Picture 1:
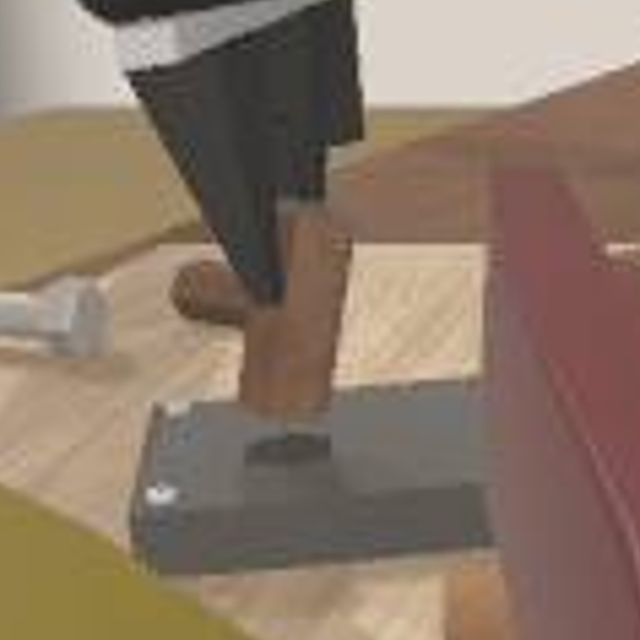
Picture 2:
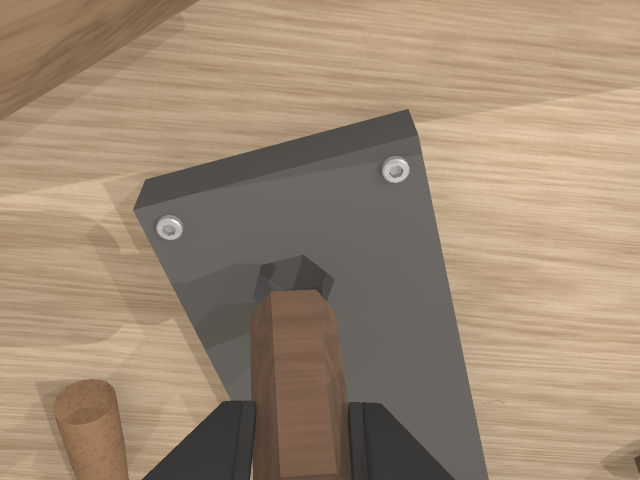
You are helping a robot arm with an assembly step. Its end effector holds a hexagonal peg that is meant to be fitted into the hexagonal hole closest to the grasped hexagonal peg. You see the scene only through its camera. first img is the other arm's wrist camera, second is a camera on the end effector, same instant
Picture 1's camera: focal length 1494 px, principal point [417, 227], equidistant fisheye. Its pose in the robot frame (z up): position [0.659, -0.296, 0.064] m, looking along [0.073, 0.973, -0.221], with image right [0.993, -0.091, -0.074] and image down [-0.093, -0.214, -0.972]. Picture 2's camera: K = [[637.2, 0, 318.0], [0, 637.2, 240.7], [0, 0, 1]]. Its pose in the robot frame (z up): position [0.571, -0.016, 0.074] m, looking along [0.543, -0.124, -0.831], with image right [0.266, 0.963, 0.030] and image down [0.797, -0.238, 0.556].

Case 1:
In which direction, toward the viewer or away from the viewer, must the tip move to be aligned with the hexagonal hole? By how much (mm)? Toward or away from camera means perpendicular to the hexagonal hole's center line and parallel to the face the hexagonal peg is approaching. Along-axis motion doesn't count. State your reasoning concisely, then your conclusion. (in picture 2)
Picture 2: tip at [292, 314], hexagonal hole at [293, 288]
Picture 1: tip at [282, 405], hexagonal hole at [288, 449]
Let g be the gap along the axis, d the offset away from picture 2's camera, and s the offset to the right in picture 2
s ≈ -0.1 mm
In picture 2 it looks 5.1 mm out along the axis: 0.62 g + 0.79 d = 5.1
In picture 1 it looks 8.0 mm out along the axis: 0.93 g - 0.11 d + 0.34 s = 8.0
Solving: g = 8.6 mm, d = -0.3 mm
Answer: 0.3 mm away
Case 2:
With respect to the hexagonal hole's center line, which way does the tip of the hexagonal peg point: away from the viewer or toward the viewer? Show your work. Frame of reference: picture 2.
If it were straight, the hexagonal peg would be seen about 40° from end-on
It's seen about 53° from end-on
Its back end leans 53 - 40 = 13° away from the viewer, so its tip points toward the viewer
Answer: Toward
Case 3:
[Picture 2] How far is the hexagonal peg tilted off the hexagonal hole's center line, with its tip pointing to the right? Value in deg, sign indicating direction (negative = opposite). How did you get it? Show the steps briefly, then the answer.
Tip at [292, 314]
30 mm back along its center line: [304, 455]
If it were straight, that would be at [292, 433]
The difference has a component of 12.3 px to the right
At about 6.0 px/mm, that's 12.3 / 6.0 = 2.1 mm
Its back end leans asin(2.1 / 30) = 4° that way, so its tip points to the left
Answer: -4
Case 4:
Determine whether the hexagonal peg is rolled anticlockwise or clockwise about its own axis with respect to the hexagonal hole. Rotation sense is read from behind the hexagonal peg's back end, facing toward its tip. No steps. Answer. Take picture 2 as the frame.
Clockwise
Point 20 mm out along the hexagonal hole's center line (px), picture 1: [277, 345]
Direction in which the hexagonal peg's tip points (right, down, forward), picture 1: [-0.16, 0.97, 0.20]
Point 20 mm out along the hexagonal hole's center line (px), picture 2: [293, 354]
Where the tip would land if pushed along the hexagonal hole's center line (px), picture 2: [293, 288]
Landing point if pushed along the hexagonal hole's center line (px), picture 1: [287, 449]
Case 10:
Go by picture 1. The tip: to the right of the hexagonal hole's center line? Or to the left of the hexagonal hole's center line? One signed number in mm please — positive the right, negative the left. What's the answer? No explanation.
-0.2
